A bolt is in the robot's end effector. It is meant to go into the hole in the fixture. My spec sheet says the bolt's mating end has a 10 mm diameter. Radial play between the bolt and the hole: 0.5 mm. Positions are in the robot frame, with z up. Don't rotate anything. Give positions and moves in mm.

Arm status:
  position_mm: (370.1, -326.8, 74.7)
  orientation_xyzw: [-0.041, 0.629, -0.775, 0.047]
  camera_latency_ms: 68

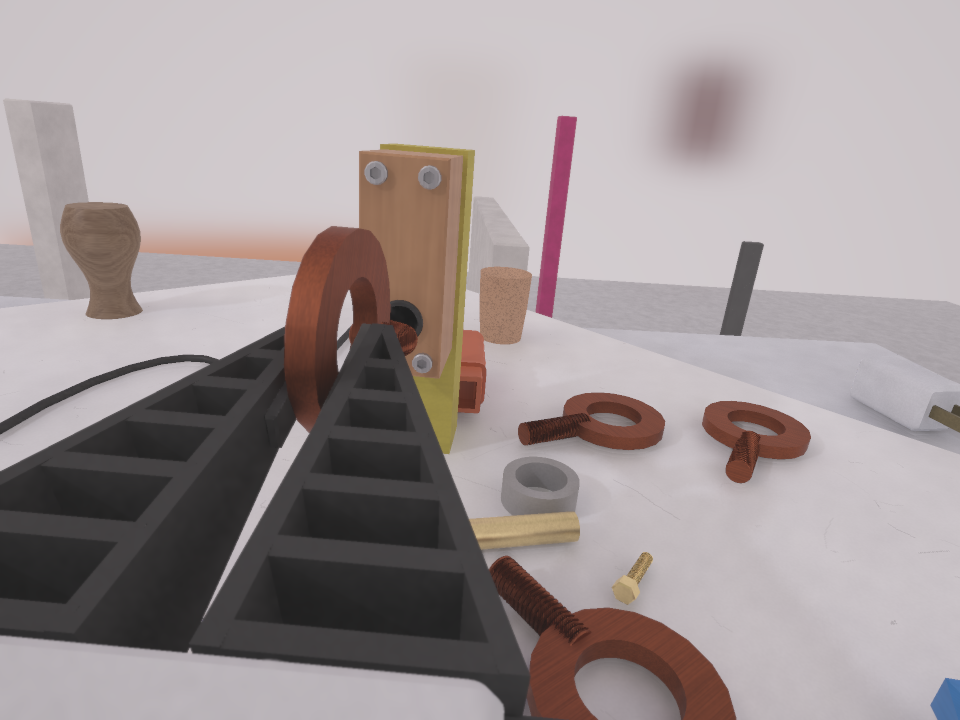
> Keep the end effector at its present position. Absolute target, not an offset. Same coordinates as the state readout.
(370.1, -326.8, 74.7)
